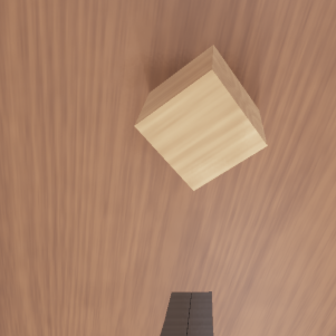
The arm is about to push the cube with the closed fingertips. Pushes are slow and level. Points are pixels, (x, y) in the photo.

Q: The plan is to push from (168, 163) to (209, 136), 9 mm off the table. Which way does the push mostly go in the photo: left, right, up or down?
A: right

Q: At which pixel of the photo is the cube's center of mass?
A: (203, 117)

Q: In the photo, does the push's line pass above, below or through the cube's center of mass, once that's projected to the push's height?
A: Below it

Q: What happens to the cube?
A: It slides, and turns counterclockwise by about 30° (seen from above).
